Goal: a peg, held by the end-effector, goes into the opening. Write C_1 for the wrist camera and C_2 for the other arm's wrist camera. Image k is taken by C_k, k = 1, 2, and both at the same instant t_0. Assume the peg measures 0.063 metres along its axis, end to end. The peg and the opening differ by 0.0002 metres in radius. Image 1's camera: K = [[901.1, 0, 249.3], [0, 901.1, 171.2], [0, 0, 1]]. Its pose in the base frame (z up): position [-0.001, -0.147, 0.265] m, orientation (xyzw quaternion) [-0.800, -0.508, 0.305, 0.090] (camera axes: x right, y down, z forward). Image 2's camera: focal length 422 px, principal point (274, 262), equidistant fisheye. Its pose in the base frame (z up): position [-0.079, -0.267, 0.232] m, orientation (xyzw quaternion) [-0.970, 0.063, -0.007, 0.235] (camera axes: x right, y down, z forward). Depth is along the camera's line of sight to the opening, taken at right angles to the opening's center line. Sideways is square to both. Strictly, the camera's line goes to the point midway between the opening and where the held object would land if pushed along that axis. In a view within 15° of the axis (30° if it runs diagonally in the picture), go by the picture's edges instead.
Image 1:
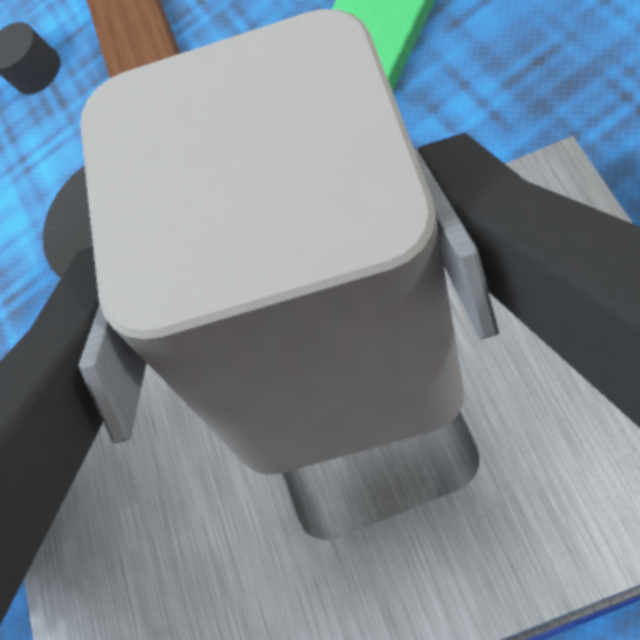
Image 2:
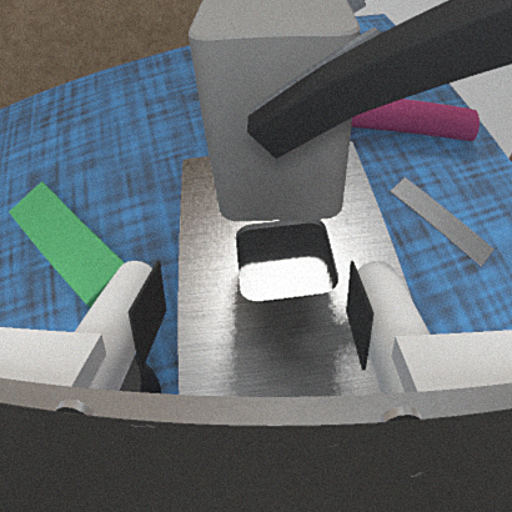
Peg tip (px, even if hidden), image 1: (328, 343)
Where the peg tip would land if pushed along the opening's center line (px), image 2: (283, 254)
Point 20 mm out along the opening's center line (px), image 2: (284, 224)
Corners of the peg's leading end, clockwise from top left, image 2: (228, 147), (330, 144), (342, 218), (220, 222)
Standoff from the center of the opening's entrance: 43.5 mm
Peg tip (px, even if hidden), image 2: (280, 179)

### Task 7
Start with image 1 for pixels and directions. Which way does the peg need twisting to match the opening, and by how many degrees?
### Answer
Counterclockwise, 7°

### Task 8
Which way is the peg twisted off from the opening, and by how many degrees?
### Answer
Clockwise, 7°
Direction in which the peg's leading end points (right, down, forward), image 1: [0.25, 0.53, 0.81]
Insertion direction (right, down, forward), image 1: [0.25, 0.53, 0.81]
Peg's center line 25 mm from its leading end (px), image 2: (278, 120)
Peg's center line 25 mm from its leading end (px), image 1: (300, 284)

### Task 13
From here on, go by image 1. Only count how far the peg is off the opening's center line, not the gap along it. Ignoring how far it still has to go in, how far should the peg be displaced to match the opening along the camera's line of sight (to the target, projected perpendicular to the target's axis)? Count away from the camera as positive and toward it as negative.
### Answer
-0.9 mm

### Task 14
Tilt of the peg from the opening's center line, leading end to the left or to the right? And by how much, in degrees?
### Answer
0 deg
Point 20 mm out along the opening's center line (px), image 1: (347, 392)
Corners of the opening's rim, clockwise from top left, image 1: (247, 374), (411, 306), (491, 476), (306, 550)
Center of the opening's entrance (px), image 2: (285, 255)
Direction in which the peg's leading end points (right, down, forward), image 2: [0.04, 0.60, 0.80]
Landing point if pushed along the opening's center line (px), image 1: (363, 417)
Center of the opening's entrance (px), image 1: (362, 422)
